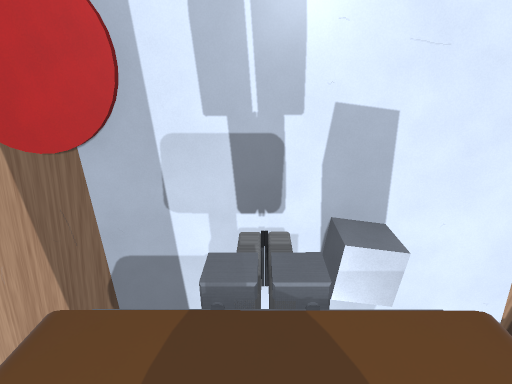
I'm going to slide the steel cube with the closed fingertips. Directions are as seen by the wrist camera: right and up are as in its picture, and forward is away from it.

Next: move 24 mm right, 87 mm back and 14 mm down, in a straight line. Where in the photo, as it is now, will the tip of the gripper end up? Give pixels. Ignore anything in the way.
[362, 365]

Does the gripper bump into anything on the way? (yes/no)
no
